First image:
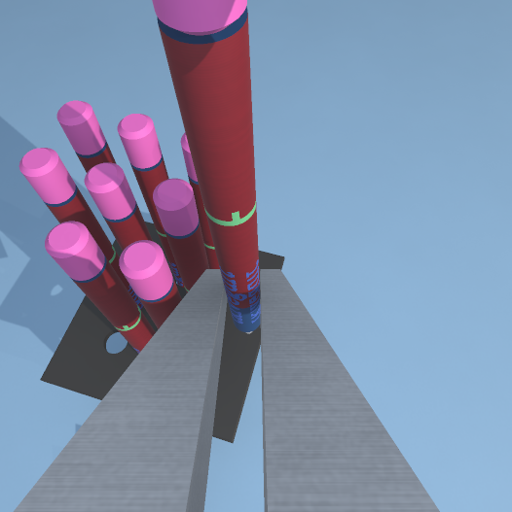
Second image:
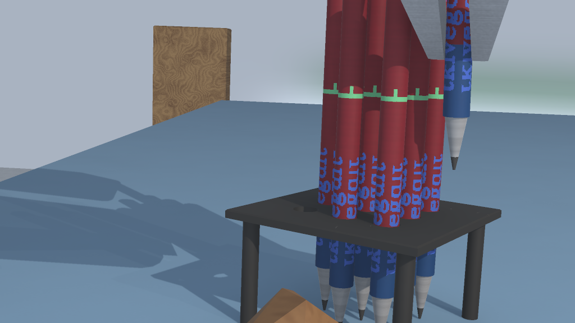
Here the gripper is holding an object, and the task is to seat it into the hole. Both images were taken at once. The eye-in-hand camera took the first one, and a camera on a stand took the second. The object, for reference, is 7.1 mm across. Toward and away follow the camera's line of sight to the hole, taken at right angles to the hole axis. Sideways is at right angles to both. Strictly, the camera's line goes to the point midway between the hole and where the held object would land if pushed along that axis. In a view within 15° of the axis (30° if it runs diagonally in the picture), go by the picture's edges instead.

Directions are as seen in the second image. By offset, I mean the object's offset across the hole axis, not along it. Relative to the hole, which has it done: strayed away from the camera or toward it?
toward
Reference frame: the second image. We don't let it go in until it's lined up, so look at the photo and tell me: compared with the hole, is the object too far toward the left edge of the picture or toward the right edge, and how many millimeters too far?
Toward the right edge, 41 mm
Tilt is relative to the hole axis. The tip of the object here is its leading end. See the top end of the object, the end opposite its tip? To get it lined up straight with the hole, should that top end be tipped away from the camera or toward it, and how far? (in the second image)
Away from the camera, 2 degrees.
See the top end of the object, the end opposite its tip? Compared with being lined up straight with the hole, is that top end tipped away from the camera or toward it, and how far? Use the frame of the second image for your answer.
Toward the camera, 2 degrees.
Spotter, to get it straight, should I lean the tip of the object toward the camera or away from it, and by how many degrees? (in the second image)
Toward the camera, 2°
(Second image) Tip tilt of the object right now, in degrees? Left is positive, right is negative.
-2°
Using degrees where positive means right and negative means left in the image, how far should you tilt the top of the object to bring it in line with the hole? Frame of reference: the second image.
2°
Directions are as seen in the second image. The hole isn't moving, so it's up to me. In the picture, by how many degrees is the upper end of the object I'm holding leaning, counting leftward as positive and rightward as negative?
2°
